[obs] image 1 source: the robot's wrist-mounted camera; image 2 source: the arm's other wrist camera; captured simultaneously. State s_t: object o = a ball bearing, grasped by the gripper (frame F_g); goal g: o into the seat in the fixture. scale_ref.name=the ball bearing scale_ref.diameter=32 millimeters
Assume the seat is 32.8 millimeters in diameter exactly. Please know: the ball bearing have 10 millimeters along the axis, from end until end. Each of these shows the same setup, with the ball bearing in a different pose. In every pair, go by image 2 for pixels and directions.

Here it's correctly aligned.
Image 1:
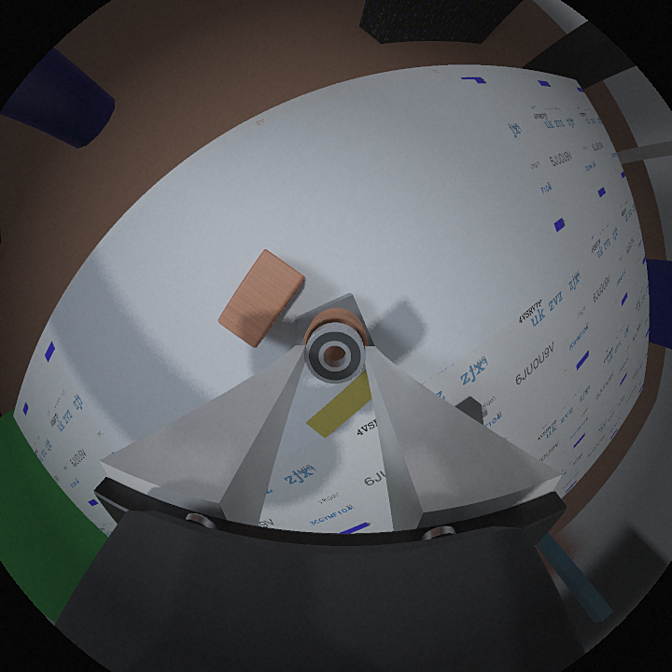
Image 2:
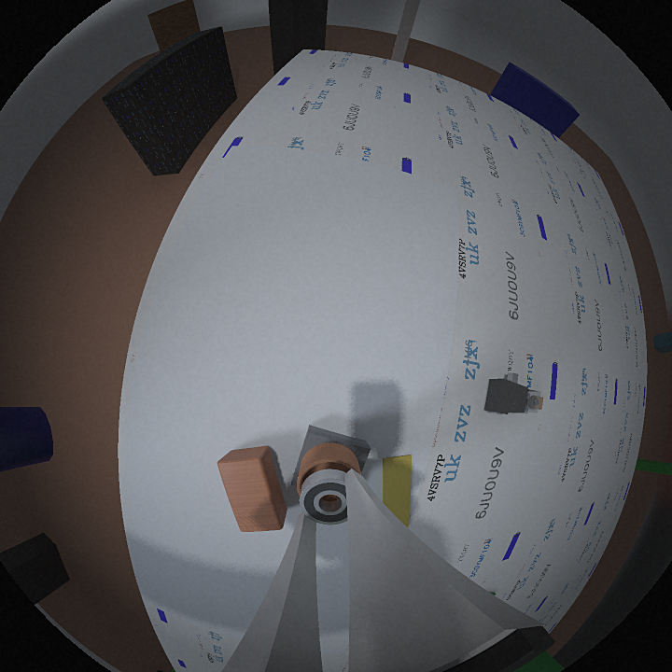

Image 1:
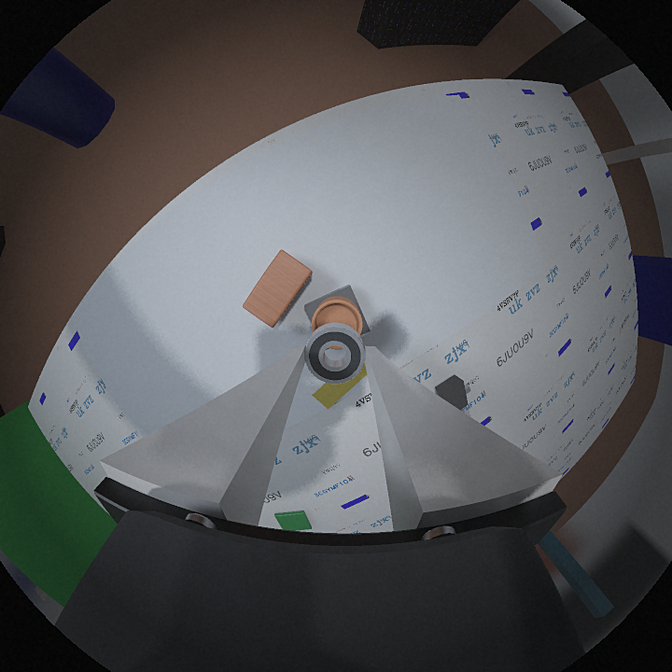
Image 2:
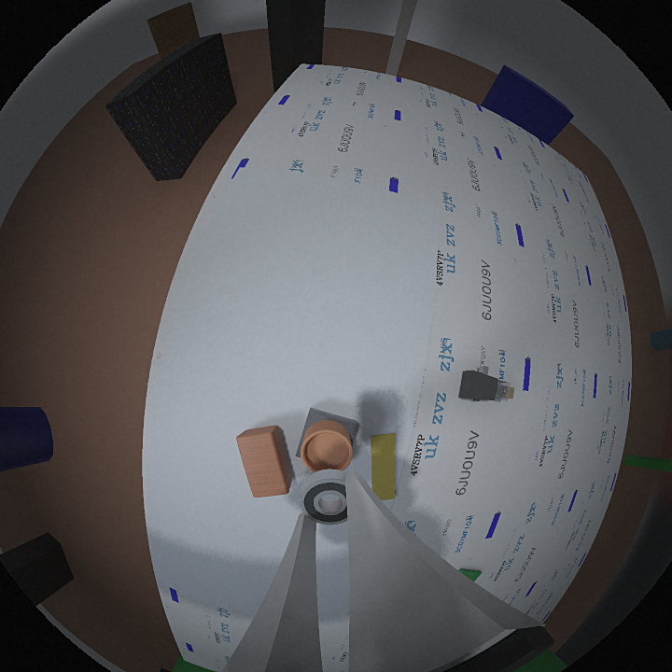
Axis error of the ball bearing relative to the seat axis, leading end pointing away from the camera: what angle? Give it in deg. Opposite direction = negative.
0
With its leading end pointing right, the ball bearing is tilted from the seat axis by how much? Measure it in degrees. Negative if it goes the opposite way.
0
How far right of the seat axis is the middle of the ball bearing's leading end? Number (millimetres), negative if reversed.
2
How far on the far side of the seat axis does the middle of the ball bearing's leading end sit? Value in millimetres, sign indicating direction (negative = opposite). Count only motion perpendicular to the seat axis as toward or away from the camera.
2
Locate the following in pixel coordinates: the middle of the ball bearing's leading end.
x=330, y=493
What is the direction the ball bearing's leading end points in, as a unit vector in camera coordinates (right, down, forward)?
[-0.03, 0.03, 1.00]
